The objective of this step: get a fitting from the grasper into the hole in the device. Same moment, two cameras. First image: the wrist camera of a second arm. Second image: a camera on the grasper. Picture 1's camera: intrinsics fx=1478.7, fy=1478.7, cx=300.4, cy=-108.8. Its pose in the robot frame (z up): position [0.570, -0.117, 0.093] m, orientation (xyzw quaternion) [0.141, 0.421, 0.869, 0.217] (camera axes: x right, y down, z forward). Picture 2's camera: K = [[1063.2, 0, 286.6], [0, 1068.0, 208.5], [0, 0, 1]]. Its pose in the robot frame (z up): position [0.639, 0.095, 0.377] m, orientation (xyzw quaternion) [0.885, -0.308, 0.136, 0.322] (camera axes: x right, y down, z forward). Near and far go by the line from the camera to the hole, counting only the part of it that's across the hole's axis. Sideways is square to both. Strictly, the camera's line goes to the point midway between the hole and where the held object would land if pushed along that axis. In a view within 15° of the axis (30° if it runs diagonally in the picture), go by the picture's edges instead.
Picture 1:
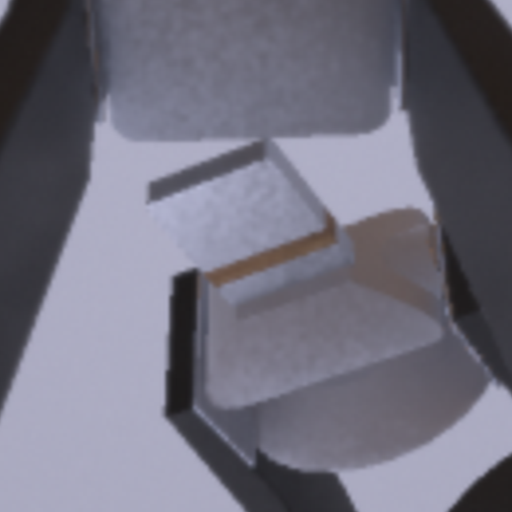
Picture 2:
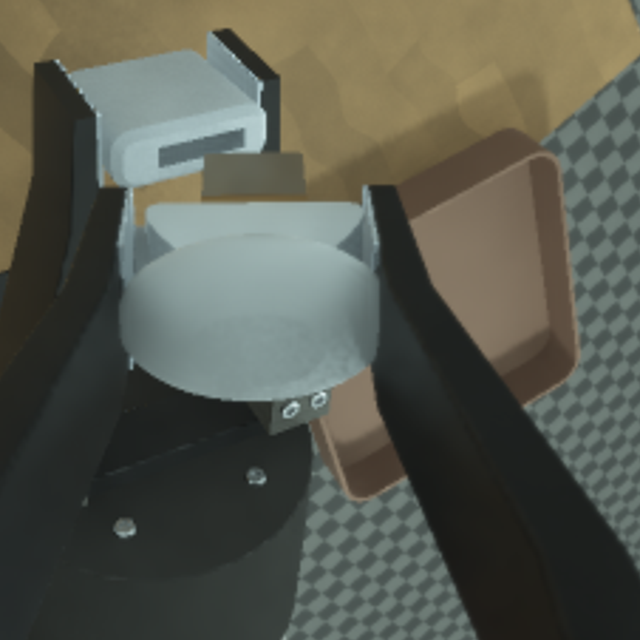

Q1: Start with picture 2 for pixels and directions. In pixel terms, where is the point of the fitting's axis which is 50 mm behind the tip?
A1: (256, 343)
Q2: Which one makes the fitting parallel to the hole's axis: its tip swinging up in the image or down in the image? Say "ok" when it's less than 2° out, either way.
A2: Down
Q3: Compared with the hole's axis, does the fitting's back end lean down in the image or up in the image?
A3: Down
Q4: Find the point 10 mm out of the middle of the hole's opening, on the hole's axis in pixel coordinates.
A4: (227, 171)
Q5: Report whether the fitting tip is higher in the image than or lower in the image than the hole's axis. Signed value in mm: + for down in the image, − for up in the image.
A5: -4.6
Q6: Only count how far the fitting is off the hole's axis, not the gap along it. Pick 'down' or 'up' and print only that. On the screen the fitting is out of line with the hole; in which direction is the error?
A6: up
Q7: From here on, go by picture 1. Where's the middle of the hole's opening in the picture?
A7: (237, 111)
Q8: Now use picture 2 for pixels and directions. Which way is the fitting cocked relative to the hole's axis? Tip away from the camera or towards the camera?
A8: Away
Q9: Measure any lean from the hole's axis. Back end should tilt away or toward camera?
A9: away
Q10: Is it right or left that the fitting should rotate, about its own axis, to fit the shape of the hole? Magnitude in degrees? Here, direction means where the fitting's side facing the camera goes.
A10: Right, 0.9°
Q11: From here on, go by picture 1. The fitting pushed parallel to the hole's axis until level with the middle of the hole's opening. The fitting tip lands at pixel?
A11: (201, 98)
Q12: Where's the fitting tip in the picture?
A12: (206, 171)
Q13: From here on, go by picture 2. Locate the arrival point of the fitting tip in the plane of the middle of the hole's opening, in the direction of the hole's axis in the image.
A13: (222, 132)
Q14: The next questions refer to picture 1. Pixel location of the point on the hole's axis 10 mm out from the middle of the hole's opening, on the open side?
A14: (240, 170)
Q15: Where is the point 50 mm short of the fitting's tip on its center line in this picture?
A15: (385, 386)
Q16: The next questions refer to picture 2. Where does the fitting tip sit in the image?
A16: (253, 161)
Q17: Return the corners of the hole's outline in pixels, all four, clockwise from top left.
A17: (158, 148), (245, 127), (245, 147), (158, 168)
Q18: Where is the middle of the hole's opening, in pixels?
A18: (202, 147)
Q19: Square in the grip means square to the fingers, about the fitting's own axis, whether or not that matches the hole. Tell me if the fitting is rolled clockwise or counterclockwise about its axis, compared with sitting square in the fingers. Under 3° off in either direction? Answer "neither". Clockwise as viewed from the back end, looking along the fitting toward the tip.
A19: neither
